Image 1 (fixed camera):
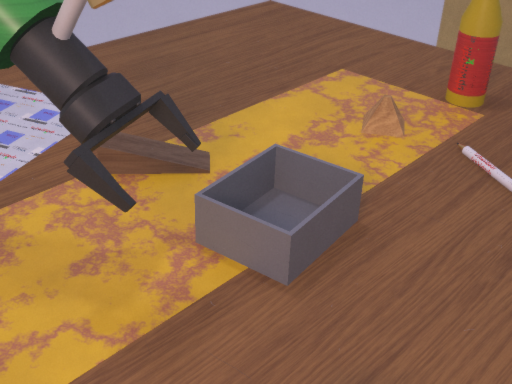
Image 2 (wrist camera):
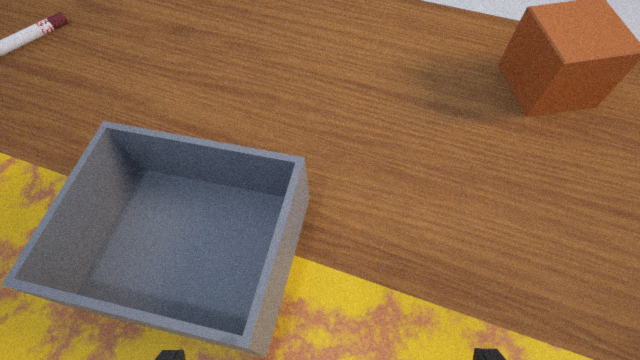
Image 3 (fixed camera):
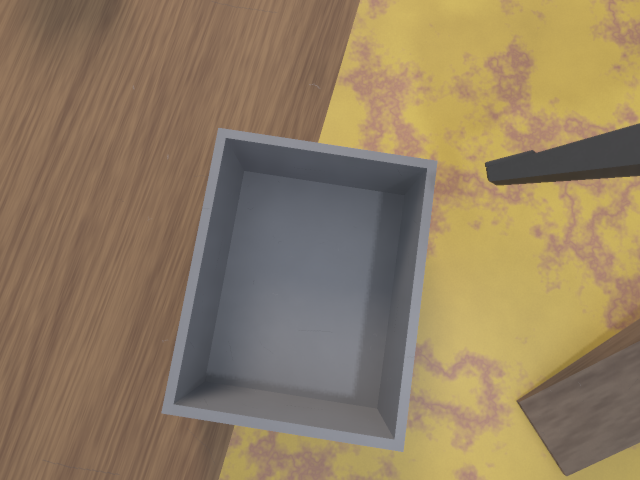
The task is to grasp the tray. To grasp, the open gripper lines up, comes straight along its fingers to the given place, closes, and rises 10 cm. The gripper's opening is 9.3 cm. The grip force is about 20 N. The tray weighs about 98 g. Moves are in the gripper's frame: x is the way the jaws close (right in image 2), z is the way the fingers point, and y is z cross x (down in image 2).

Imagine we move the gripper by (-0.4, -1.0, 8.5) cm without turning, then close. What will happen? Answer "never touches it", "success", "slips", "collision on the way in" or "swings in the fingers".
success

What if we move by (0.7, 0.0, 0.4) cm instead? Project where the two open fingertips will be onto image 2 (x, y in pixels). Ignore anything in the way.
(209, 349) and (488, 348)

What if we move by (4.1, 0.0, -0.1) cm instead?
(311, 359) and (604, 358)

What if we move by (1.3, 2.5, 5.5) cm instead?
(258, 306) and (452, 305)
